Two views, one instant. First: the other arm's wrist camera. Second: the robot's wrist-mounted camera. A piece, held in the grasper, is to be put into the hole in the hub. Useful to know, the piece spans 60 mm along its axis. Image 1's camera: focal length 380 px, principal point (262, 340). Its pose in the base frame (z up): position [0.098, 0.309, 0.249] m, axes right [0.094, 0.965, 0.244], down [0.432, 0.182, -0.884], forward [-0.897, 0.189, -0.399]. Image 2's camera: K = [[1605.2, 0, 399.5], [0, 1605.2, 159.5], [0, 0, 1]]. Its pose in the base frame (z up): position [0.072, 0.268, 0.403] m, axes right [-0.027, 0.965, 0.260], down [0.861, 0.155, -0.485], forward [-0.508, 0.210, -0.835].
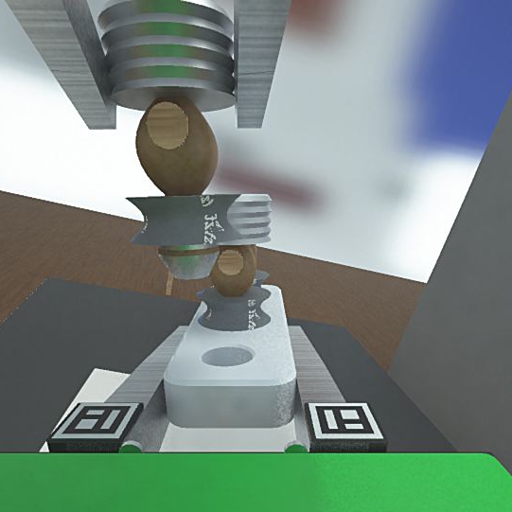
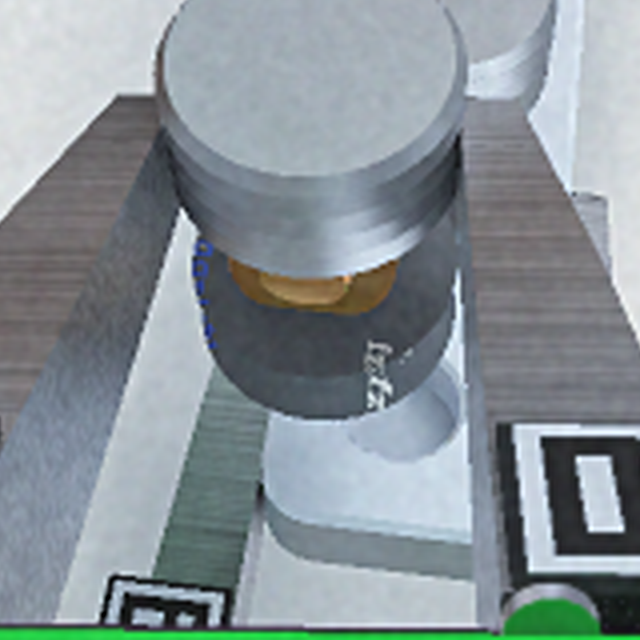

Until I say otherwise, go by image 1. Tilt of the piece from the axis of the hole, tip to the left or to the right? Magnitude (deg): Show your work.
Tip at (191, 275)
50 mm back along its center line: (172, 72)
If it were straight, that would be at (177, 72)
The difference has a component of 5.0 px to the left
At about 4.18 px/mm, that's 5.0 / 4.18 = 1.2 mm
Its tail end leans asin(1.2 / 50) = 1° that way, so its tip points to the right
Answer: 1° right
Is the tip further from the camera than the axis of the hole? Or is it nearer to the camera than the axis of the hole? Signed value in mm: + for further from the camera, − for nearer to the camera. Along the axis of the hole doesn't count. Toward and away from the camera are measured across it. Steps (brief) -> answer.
Image 1: tip at (191, 275), hole at (227, 354)
Image 2: tip at (332, 345), hole at (401, 401)
Let g be the gap along the axis, d the offset away from image 1's camera, and s the offset to the right in image 1
s ≈ -9.7 mm
In image 1 it looks 23.4 mm out along the axis: 0.92 g + 0.4 d + 0.02 s = 23.4
In image 2 it looks 6.6 mm out along the axis: 0.44 g + 0.9 d + 0.06 s = 6.6
Solving: g = 28.2 mm, d = -5.8 mm
Answer: -5.8
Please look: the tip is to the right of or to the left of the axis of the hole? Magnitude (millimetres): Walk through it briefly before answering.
Tip at (191, 275), hole at (227, 354)
Gap along the axis ≈ 28.3 mm
Pushed straight in, it lands at (197, 363)
Its miss has a component of 29.7 px to the left
Scale that way ≈ 3.06 px/mm
Offset = 29.7 / 3.06 = 9.7 mm
Answer: 9.7 mm left
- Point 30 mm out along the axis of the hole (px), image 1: (223, 265)
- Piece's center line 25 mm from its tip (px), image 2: (324, 244)
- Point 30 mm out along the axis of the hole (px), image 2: (406, 299)
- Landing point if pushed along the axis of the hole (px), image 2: (334, 438)
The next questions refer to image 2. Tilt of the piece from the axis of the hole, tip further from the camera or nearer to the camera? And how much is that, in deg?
0°
